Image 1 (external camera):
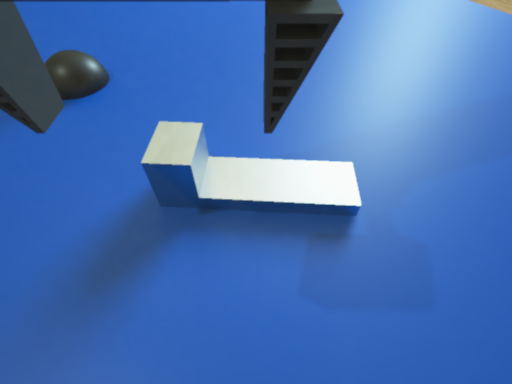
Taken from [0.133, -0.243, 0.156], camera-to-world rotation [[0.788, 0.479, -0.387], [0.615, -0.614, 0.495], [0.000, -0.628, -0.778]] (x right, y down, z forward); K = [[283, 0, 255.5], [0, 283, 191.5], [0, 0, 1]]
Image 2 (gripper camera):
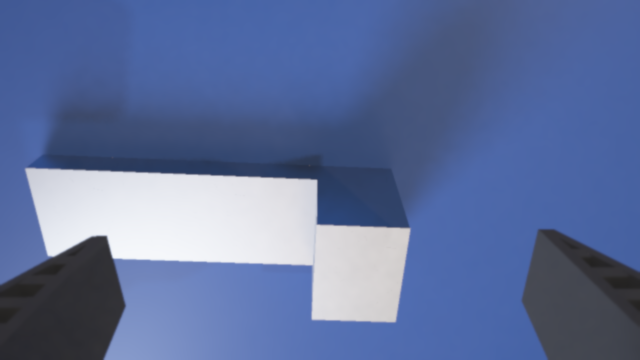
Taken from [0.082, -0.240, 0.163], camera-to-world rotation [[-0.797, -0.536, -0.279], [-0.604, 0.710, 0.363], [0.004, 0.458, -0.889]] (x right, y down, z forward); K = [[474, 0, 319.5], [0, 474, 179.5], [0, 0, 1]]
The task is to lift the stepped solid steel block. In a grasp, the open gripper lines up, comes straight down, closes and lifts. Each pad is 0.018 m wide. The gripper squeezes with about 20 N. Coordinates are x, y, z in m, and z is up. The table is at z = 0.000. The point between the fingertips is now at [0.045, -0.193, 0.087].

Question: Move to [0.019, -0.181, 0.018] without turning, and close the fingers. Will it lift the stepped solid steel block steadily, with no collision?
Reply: Yes.

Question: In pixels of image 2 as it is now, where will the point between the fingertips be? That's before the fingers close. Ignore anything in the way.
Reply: [358, 205]

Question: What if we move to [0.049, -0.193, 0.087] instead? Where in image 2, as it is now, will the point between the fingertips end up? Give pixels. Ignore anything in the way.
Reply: [308, 261]

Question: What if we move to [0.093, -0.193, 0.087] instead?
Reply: [104, 136]

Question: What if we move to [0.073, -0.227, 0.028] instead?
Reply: [313, 3]

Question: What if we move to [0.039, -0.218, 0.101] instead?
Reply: [452, 245]
